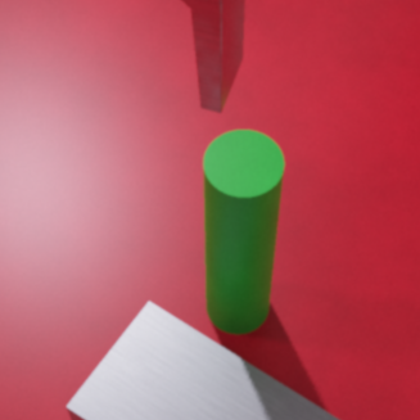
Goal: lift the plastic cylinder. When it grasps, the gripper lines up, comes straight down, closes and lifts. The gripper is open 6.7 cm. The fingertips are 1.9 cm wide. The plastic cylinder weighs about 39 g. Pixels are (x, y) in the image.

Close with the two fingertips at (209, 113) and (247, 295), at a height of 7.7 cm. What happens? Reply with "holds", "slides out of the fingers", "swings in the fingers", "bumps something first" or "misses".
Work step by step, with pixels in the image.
Way in: clear.
The fingers overlap it by 2.0 cm from their tips.
Width at the pads: 2.3 cm
Once gripped, the pads press on it head-on.
Weight: about 39 g
Center of mass: (240, 243), 0.5 cm horizontally from the middle of where it's gripped
The pads can hold that.
Answer: holds
